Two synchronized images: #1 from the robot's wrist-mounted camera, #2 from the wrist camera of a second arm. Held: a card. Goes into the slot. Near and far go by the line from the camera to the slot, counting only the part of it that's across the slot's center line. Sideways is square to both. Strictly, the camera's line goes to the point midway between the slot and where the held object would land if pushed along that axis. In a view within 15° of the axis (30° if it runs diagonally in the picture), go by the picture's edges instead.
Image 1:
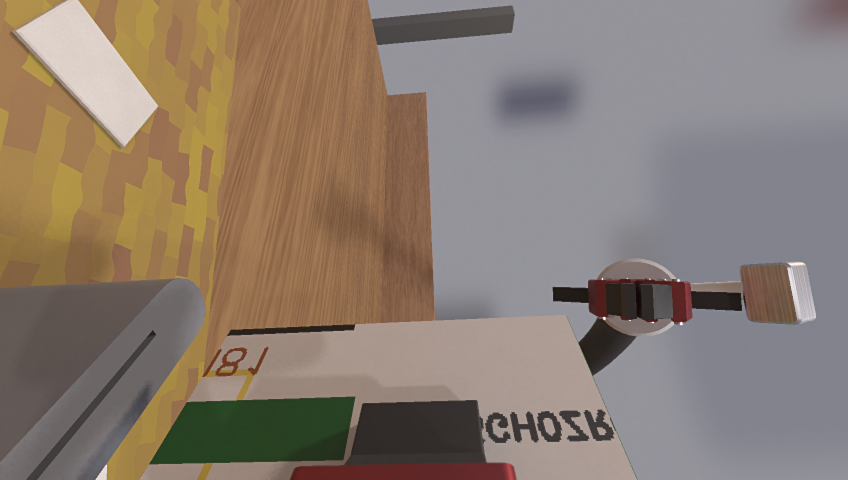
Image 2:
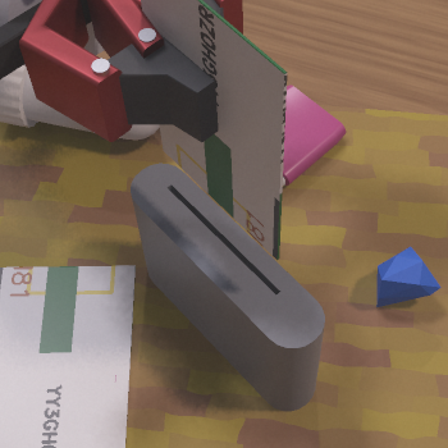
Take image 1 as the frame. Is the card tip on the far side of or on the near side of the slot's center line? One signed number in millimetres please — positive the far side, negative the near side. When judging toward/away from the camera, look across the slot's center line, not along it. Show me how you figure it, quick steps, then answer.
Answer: Image 1: tip at (165, 438), slot at (64, 440)
Image 2: tip at (219, 203), slot at (222, 238)
Let g be the gap along the axis, d the offset away from image 1's camera, and s the offset downward in image 1
s ≈ 0.1 mm
In image 1 it looks 14.7 mm out along the axis: 0.69 g + 0.73 d = 14.7
In image 2 it looks 10.8 mm out along the axis: 0.5 g - 0.78 d + 0.38 s = 10.8
Solving: g = 21.4 mm, d = -0.1 mm
Answer: -0.1
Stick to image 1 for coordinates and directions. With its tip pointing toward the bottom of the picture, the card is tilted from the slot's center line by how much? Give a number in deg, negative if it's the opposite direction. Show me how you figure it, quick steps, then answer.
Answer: Tip at (165, 438)
50 mm back along its center line: (417, 432)
If it were straight, that would be at (417, 432)
The difference has a component of 0.5 px toward the top of the picture
At about 6.07 px/mm, that's 0.5 / 6.07 = 0.1 mm
Its tail end leans asin(0.1 / 50) = 0° that way
Answer: 0
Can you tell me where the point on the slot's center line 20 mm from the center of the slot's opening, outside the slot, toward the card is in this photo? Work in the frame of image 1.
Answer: (159, 437)
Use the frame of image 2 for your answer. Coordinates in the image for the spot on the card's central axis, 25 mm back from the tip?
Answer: (216, 156)
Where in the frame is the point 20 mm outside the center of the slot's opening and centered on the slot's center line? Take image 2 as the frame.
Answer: (219, 205)
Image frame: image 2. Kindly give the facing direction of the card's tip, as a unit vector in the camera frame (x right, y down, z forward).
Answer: [0.01, 0.49, 0.87]
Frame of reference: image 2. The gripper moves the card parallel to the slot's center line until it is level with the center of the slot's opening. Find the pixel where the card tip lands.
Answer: (221, 237)
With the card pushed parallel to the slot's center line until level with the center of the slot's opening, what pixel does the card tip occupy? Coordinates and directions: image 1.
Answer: (64, 441)
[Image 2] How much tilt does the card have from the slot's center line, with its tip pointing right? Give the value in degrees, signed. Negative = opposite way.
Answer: 0
